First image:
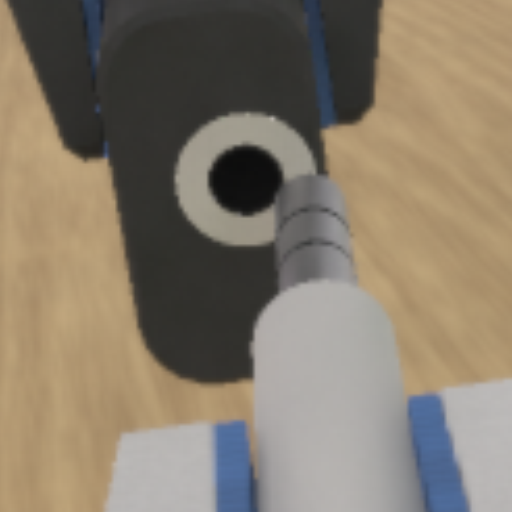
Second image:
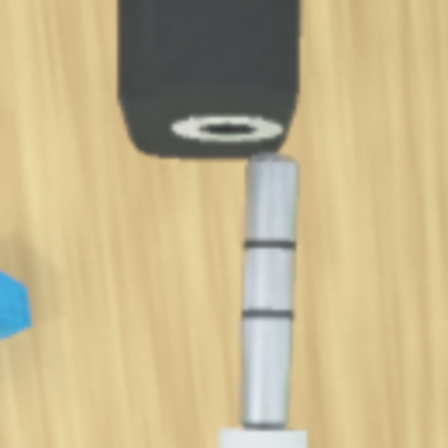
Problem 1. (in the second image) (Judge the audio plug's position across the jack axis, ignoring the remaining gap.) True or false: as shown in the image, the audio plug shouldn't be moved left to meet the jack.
False
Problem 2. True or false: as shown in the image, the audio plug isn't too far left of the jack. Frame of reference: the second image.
True
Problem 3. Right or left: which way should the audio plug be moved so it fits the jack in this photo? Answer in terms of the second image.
left
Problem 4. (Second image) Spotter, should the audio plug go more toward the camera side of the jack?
Yes
